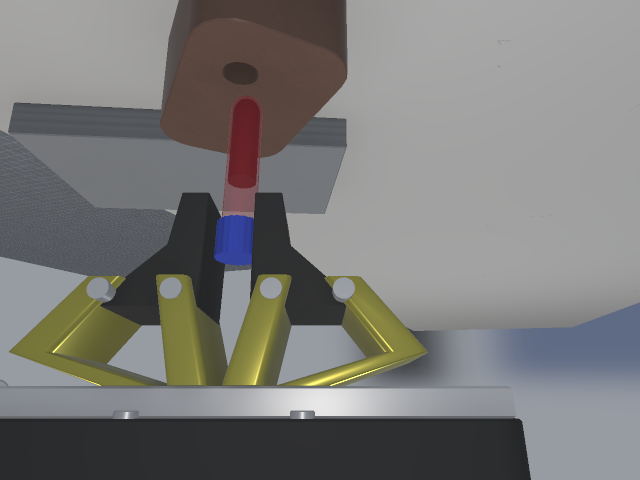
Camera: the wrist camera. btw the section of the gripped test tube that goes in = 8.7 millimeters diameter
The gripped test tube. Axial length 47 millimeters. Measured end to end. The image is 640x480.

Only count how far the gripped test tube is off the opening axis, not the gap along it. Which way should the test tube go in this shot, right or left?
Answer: It should go left.

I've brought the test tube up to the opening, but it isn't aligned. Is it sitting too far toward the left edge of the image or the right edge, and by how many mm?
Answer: The right edge, 2.3 mm

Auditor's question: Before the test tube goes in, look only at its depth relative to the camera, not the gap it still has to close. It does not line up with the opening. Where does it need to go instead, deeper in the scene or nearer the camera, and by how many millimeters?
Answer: Nearer the camera, 4.3 mm

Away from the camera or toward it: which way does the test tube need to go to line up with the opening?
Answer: toward

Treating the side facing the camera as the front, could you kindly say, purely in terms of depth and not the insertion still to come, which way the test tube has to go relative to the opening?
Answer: Toward the front

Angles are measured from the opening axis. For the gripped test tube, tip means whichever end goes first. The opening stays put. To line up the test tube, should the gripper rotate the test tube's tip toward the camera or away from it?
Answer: Rotate the tip 5° toward the camera.

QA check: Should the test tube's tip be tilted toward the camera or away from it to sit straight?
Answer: The tip should be tilted 5° toward the camera.
